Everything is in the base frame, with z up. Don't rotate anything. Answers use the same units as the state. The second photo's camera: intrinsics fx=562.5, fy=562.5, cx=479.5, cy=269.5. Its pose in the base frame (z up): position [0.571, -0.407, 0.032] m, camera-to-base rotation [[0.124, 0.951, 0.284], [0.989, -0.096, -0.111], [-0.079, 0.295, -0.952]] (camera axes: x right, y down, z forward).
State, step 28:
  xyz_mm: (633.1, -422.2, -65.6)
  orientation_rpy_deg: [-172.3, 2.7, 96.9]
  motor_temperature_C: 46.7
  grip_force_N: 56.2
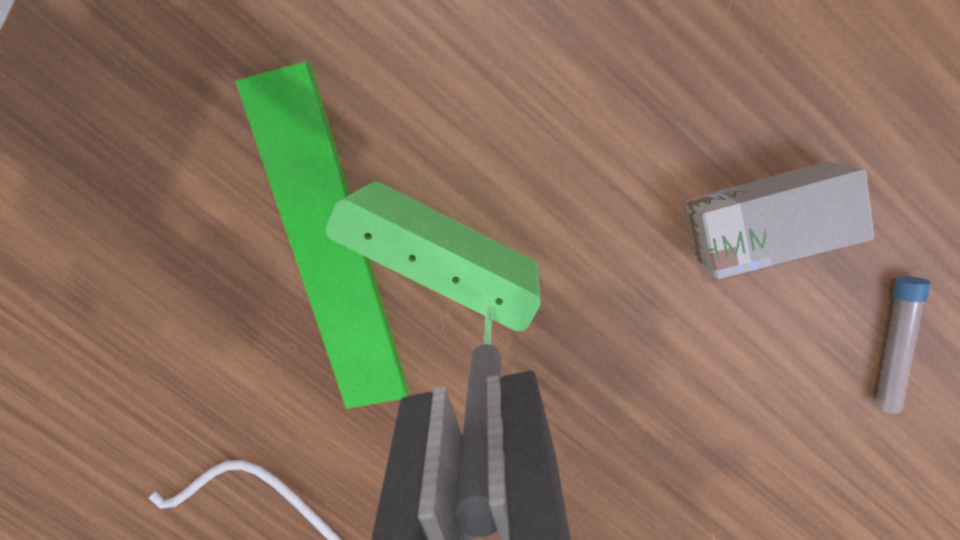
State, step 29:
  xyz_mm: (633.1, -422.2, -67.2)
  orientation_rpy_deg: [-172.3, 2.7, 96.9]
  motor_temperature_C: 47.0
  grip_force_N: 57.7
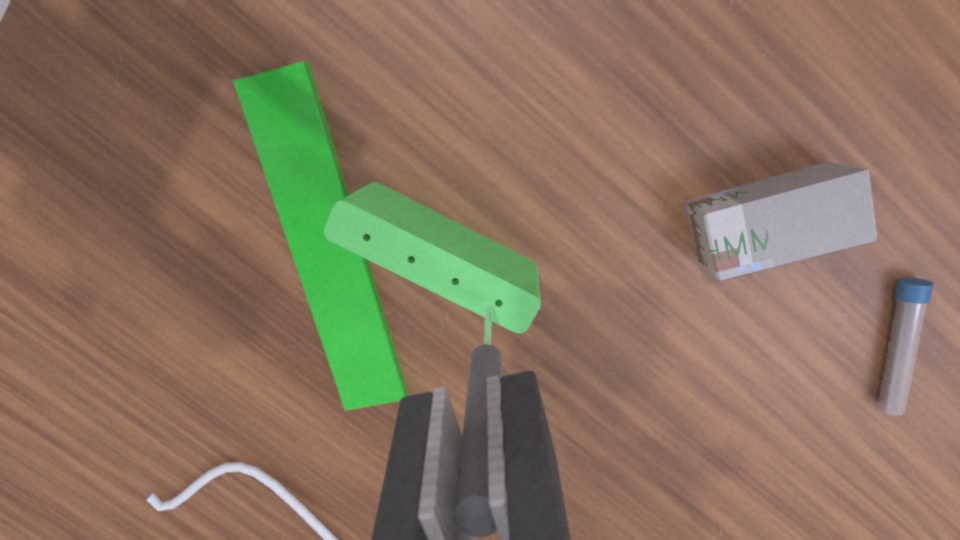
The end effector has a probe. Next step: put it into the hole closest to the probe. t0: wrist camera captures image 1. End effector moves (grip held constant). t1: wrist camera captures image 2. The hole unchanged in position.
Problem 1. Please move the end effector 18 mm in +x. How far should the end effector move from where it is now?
(18.0, 0.0, 0.0)
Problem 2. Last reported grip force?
57.7 N
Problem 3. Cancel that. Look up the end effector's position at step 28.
(633.1, -422.2, -65.6)
